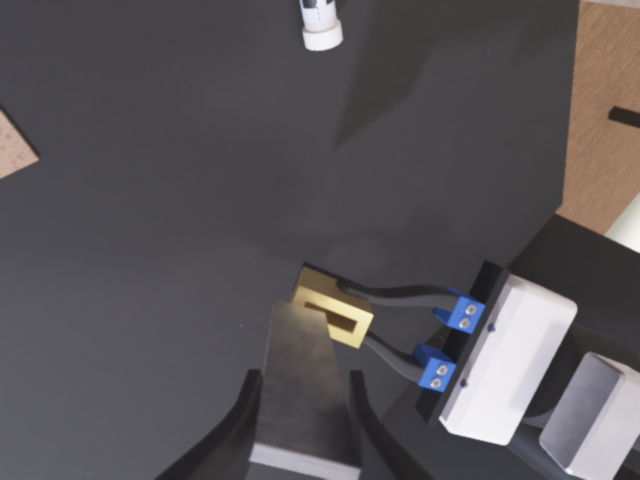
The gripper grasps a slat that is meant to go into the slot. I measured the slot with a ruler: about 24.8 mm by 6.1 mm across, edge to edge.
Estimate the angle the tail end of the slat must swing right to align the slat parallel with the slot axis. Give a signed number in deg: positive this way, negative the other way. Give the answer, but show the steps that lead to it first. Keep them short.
Leading end at (299, 310)
50 mm back along its center line: (301, 359)
If it were straight, that would be at (290, 359)
The difference has a component of 10.4 px right
At about 3.14 px/mm, that's 10.4 / 3.14 = 3.3 mm
Its tail end leans asin(3.3 / 50) = 4° that way, so its leading end points left
So: -4
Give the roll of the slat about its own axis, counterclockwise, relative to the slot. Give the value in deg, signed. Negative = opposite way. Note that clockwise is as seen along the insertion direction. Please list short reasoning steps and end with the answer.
Across its leading end, its midline runs from (273, 303) to (323, 317)
Matched to the slot, that would run from (274, 301) to (323, 319)
So it's rolled about 5° counterclockwise
So: +5
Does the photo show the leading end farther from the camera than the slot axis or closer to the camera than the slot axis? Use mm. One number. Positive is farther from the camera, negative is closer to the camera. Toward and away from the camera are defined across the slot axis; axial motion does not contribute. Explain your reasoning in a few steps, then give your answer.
Leading end at (299, 310), slot at (329, 317)
Gap along the axis ≈ 3.6 mm
Pushed straight in, it lands at (299, 307)
Its miss has a component of 8.3 px closer to the camera
Scale that way ≈ 2.16 px/mm
Offset = 8.3 / 2.16 = 3.8 mm
So: -3.8
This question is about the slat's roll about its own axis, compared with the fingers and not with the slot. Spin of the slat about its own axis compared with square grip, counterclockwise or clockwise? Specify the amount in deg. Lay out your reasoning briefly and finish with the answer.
Across its leading end, its midline runs from (273, 303) to (323, 317)
Square in the fingers, that would run from (272, 310) to (324, 309)
So it's rolled about 17° clockwise
So: clockwise, 17°
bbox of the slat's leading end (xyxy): [272, 298, 325, 321]
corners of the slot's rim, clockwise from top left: (305, 301), (357, 321), (352, 333), (300, 313)
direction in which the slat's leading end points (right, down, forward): [-0.06, -0.15, 0.99]
